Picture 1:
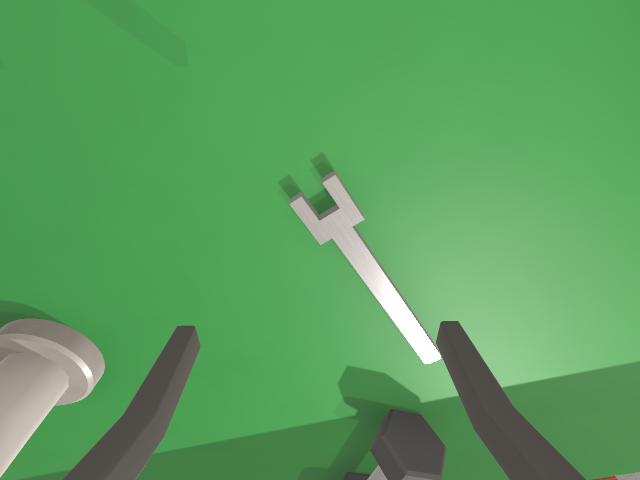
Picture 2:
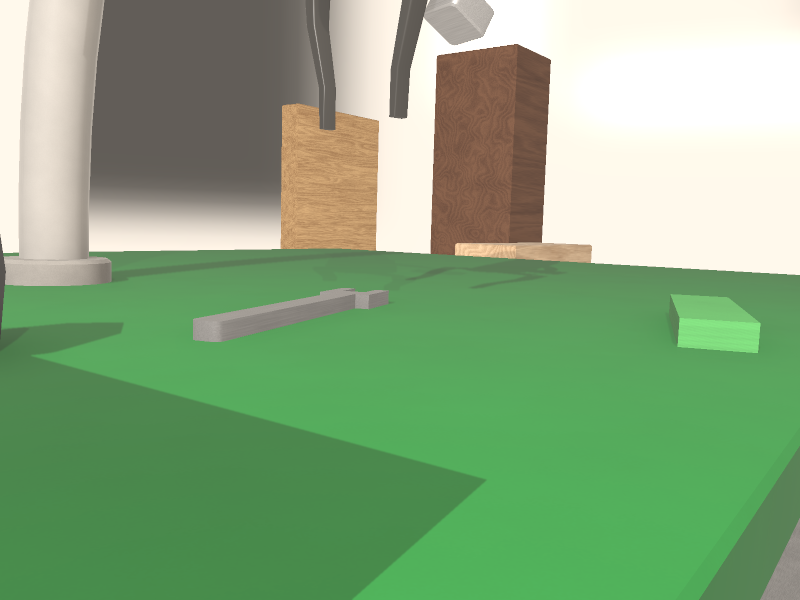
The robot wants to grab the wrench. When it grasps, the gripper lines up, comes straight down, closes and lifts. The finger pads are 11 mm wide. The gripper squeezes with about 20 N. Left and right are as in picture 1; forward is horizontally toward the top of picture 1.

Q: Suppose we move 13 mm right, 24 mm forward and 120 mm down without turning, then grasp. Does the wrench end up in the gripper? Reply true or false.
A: false

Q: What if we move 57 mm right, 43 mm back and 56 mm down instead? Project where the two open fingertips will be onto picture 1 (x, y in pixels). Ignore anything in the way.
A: (347, 316) and (490, 313)

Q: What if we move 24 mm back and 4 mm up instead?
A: (206, 394) and (430, 389)

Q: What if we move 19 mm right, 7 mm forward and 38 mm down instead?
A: (268, 258) and (455, 255)

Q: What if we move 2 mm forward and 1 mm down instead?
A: (198, 330) and (437, 326)
